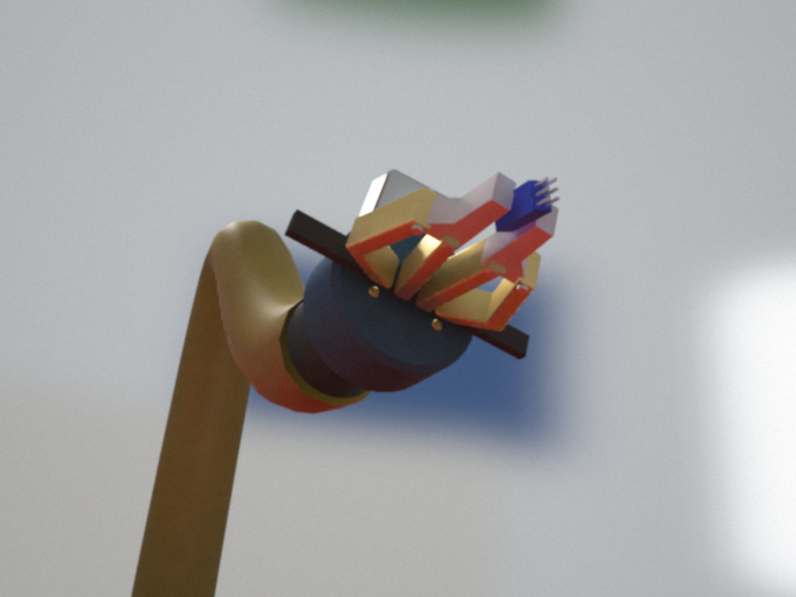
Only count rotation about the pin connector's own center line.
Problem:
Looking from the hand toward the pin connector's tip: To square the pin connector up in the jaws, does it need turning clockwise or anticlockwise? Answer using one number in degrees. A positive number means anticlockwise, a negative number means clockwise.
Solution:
27

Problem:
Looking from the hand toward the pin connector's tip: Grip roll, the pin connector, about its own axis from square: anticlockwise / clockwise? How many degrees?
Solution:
Clockwise, 27°

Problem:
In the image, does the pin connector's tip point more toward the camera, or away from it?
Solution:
Toward

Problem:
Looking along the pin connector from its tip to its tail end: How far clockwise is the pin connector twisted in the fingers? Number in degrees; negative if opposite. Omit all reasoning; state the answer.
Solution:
-27
